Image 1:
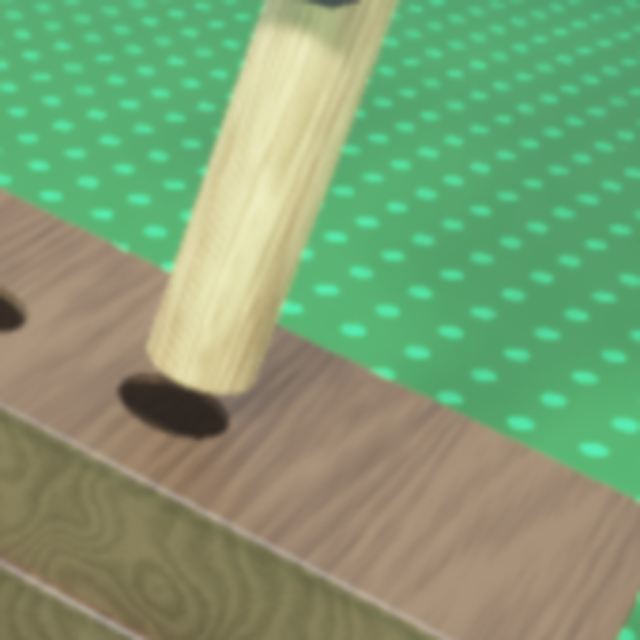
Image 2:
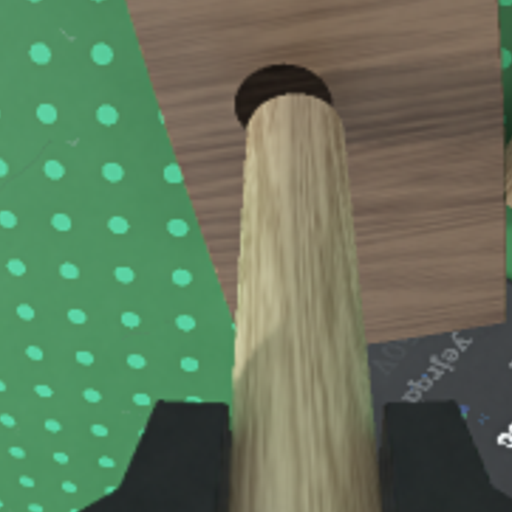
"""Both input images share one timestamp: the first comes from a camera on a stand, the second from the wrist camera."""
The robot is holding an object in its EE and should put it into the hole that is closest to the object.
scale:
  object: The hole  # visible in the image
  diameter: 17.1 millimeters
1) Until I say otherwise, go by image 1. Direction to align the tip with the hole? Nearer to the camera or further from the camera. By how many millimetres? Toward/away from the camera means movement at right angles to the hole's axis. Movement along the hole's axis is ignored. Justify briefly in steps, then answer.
Image 1: tip at (201, 362), hole at (174, 405)
Image 2: tip at (295, 134), hole at (283, 105)
Let g be the gap along the axis, d the offset away from image 1's camera, and s the offset to the right in image 1
s ≈ 1.5 mm
In image 1 it looks 7.2 mm out along the axis: 0.88 g + 0.48 d = 7.2
In image 2 it looks 2.0 mm across the axis (right is positive): 0.9 d + 0.43 s = 2.0
Solving: g = 7.4 mm, d = 1.5 mm
=> nearer, 1.5 mm
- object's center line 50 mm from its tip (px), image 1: (315, 45)
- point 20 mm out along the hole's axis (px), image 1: (216, 287)
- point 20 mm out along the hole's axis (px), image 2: (283, 178)
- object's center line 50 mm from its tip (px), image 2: (301, 379)
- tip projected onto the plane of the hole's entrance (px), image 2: (294, 109)
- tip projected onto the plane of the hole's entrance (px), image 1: (185, 404)
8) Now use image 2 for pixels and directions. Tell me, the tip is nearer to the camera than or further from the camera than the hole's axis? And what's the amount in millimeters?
further, 0.8 mm
